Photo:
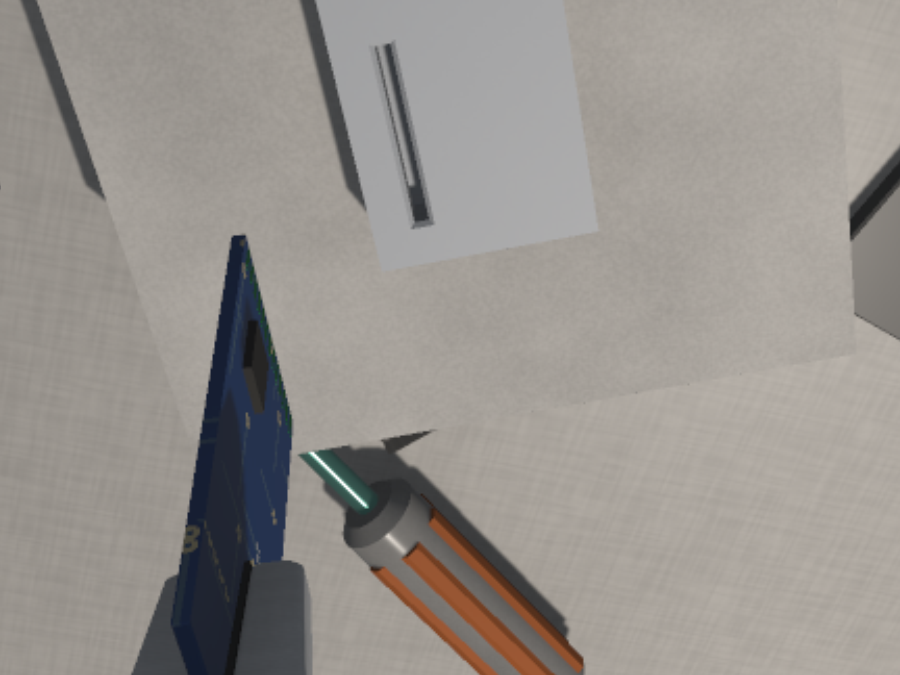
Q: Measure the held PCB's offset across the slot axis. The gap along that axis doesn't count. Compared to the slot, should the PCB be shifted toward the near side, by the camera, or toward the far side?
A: Toward the near side, 4.6 mm.

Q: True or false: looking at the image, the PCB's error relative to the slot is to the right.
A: False

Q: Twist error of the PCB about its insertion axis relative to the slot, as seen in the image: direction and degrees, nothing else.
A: clockwise 3°

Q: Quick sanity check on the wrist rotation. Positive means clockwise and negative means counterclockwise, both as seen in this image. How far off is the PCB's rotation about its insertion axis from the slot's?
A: 3°

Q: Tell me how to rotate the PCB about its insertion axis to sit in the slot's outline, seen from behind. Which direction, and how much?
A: Counterclockwise, 3 degrees

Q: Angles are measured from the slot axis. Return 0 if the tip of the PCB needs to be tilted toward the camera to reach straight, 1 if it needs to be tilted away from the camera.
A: 1
